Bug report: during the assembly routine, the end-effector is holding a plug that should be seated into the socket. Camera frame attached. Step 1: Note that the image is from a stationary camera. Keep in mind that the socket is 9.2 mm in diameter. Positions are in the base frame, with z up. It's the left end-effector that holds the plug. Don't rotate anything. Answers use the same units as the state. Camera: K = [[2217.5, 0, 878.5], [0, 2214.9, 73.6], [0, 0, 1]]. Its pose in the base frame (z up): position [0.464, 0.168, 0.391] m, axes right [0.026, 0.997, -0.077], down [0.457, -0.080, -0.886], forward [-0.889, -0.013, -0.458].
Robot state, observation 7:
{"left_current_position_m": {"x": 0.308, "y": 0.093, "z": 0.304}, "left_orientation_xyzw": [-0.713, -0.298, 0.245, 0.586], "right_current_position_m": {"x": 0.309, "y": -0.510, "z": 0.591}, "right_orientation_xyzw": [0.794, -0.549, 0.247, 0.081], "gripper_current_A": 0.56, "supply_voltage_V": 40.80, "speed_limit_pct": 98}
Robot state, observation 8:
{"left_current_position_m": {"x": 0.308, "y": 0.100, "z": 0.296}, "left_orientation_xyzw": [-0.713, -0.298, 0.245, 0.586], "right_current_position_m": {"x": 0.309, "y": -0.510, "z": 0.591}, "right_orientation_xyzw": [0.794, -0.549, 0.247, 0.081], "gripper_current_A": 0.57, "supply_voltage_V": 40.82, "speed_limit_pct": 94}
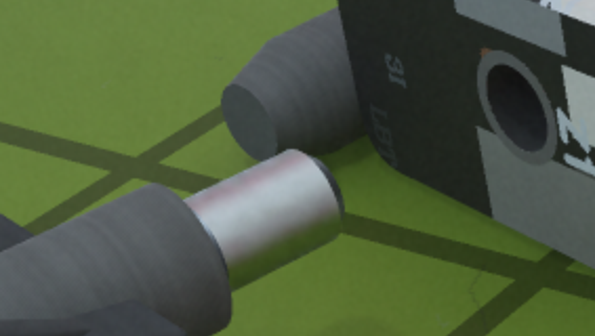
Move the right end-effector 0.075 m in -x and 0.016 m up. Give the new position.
{"x": 0.234, "y": -0.510, "z": 0.607}
